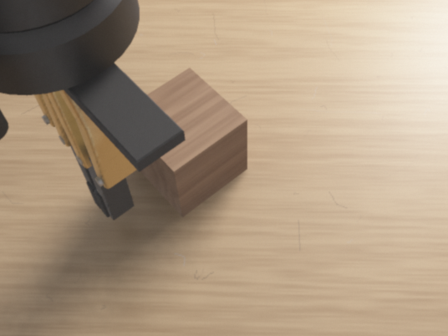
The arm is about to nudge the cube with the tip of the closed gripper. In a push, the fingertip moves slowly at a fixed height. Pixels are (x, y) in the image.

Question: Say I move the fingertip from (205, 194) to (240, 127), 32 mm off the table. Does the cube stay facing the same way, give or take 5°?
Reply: No.

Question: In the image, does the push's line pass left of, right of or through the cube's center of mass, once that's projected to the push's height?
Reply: Right of it

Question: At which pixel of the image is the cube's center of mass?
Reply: (186, 142)

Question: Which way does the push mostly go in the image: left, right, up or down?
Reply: up
